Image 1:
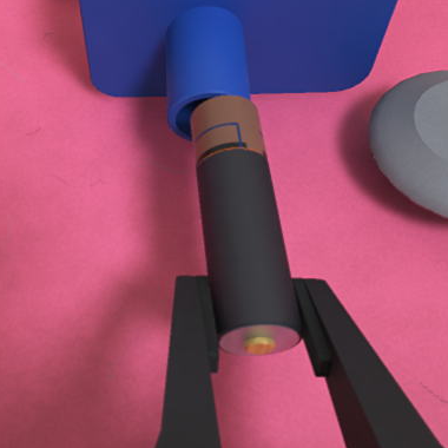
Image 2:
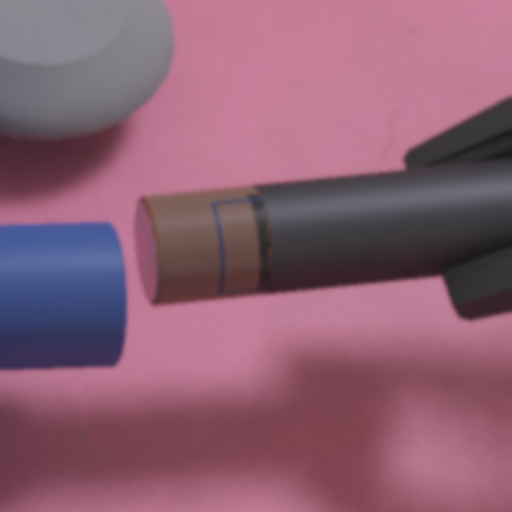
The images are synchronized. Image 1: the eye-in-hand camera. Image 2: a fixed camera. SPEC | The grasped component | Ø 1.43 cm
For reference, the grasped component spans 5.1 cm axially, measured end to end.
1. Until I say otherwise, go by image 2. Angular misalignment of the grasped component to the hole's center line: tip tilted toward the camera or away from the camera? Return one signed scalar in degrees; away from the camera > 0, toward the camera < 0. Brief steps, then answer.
Tip at [145, 251]
30 mm back along its center line: [374, 228]
If it were straight, that would be at [374, 244]
The difference has a component of 1.3 px toward the camera
At about 2.59 px/mm, that's 1.3 / 2.59 = 0.5 mm
Its rear end leans asin(0.5 / 30) = 1° that way, so its tip points away from the camera
Answer: 1
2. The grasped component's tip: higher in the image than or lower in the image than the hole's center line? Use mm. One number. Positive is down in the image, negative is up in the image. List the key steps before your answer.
Tip at [145, 251], hole at [112, 294]
Gap along the axis ≈ 3.8 mm
Pushed straight in, it lands at [115, 252]
Its miss has a component of 41.5 px up in the image
Scale that way ≈ 7.79 px/mm
Offset = 41.5 / 7.79 = 5.3 mm
Answer: -5.3
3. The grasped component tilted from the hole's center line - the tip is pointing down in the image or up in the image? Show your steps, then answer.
Tip at [145, 251]
30 mm back along its center line: [374, 228]
If it were straight, that would be at [374, 244]
The difference has a component of 16.4 px up in the image
At about 7.76 px/mm, that's 16.4 / 7.76 = 2.1 mm
Its rear end leans asin(2.1 / 30) = 4° that way, so its tip points down in the image
Answer: Down
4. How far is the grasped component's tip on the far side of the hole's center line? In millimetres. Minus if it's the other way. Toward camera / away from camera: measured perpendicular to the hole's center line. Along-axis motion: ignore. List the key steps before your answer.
Image 2: tip at [145, 251], hole at [112, 294]
Image 1: tip at [224, 117], hole at [209, 119]
Let g be the gap along the axis, d the offset away from image 2's camera, and s the offset downward in image 2
s ≈ -5.3 mm
In image 2 it looks 4.3 mm out along the axis: 0.98 g - 0.2 d = 4.3
In image 1 it looks -0.3 mm out along the axis: 0.78 g + 0.53 d + 0.32 s = -0.3
Solving: g = 3.8 mm, d = -2.9 mm
Answer: -2.9
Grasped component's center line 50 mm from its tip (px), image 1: [258, 341]
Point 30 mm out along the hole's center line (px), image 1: [217, 238]
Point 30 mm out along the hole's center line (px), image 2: [340, 286]
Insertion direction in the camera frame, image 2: [-1.00, 0.03, -0.06]
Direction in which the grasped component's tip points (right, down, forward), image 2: [-0.99, 0.10, -0.05]
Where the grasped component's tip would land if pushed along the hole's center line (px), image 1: [222, 103]
